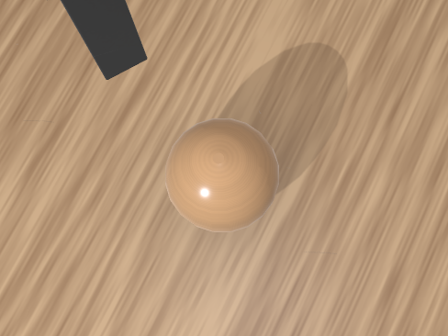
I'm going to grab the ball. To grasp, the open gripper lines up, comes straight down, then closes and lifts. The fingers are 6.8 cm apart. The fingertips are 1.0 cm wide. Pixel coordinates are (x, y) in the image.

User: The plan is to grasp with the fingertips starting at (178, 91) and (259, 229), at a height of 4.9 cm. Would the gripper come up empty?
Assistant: Yes.
